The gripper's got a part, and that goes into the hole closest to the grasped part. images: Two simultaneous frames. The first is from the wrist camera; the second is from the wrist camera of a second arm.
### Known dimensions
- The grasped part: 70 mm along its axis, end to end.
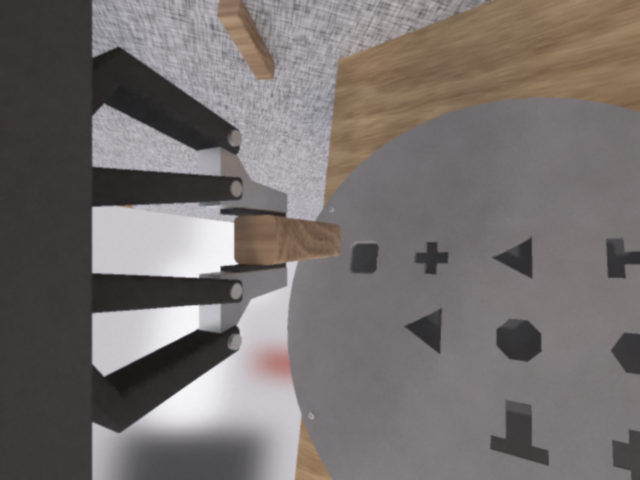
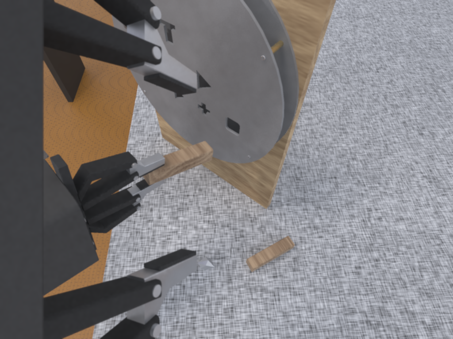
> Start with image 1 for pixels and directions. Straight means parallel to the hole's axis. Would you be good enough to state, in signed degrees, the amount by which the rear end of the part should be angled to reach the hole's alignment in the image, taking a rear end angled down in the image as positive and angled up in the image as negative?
-7°
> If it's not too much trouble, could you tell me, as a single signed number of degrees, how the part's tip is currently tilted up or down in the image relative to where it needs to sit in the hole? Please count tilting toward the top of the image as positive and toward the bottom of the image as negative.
+7°
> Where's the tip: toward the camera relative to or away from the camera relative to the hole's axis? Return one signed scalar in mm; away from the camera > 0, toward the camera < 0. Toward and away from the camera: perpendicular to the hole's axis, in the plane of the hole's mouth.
0.7
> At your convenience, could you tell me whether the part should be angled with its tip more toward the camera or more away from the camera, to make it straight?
Toward
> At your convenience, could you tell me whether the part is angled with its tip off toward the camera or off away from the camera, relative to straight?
Away
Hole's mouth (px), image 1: (363, 257)
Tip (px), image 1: (325, 239)
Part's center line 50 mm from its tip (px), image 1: (281, 239)
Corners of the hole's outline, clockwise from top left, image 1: (351, 242), (378, 242), (375, 272), (349, 271)
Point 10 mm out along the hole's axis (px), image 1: (355, 254)
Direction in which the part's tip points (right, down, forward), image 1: [0.36, 0.00, 0.93]
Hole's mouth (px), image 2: (232, 126)
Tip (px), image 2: (207, 150)
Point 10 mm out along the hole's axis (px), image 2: (226, 131)
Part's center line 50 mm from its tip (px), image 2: (165, 167)
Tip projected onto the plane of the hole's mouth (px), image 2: (232, 127)
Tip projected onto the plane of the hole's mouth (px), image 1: (363, 254)
